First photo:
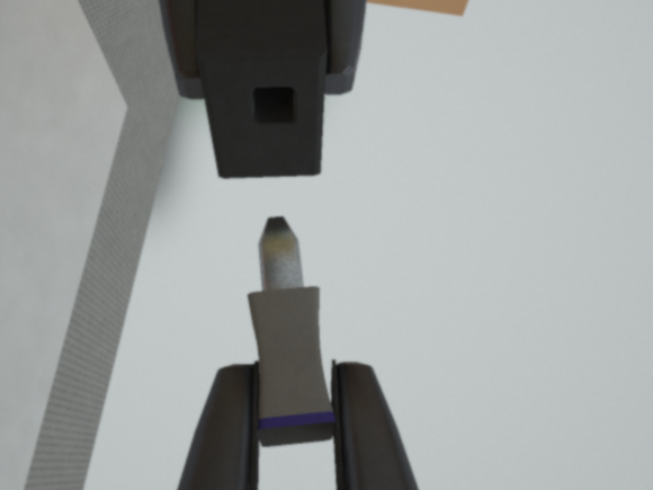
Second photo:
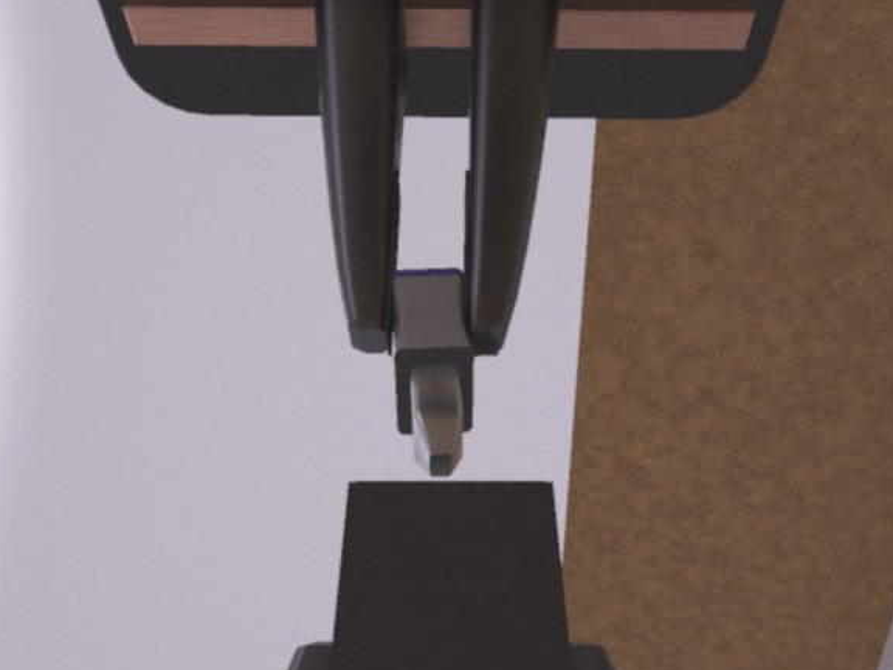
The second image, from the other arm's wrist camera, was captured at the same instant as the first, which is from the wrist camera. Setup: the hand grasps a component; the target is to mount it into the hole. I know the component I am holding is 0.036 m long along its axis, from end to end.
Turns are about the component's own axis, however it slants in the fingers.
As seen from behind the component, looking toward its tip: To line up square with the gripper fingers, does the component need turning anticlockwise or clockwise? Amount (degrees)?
0°
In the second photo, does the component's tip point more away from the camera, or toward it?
Toward
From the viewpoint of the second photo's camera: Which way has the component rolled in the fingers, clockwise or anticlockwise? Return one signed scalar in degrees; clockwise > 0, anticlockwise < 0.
0
